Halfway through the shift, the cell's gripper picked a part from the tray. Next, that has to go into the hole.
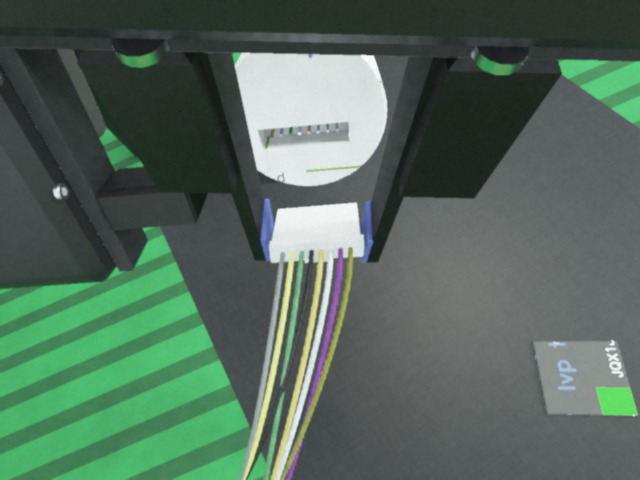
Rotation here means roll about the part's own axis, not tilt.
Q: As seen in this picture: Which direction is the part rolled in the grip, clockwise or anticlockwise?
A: anticlockwise
